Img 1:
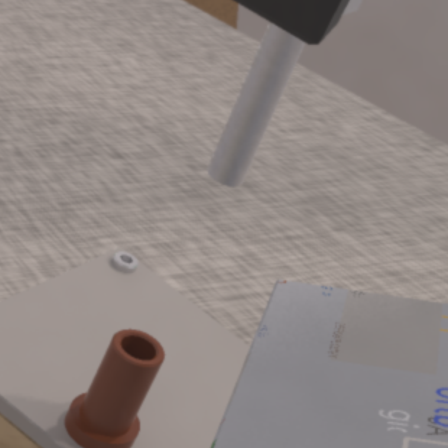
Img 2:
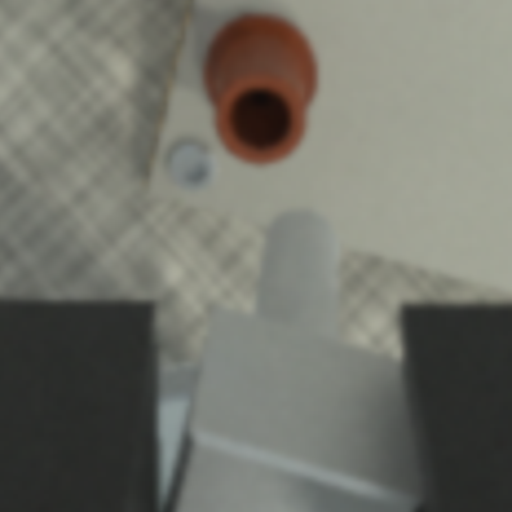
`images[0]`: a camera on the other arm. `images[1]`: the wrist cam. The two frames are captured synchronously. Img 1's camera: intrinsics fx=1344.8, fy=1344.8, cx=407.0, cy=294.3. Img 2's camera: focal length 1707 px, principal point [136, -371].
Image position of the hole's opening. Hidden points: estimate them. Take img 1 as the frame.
[139, 346]

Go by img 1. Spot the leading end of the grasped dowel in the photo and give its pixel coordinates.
[225, 174]

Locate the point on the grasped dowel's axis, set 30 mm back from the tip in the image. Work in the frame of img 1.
[283, 41]

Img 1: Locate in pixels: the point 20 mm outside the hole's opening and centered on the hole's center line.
[175, 271]

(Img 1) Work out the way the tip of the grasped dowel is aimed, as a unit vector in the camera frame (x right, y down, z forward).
[-0.42, 0.74, 0.53]

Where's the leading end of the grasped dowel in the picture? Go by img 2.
[301, 246]

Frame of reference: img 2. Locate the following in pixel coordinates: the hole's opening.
[260, 119]

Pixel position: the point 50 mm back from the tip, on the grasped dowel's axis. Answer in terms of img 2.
[282, 499]

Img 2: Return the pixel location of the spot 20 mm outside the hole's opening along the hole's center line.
[260, 172]

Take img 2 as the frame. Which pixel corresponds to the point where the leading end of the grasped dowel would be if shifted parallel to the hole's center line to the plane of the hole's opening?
[293, 120]

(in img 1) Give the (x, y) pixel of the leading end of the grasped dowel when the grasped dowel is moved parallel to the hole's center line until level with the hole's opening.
[147, 337]

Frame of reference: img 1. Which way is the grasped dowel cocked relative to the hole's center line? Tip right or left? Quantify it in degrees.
Right, 2 degrees

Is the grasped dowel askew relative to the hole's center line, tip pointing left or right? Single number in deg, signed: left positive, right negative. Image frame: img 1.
-2

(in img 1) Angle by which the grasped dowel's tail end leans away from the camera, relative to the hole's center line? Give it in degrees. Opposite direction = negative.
-3

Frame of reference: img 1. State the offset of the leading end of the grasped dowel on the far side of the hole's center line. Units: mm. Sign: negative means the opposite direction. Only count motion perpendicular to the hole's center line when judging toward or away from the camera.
3.9

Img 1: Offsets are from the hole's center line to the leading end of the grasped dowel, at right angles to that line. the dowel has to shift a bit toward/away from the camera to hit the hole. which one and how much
toward, 3.9 mm
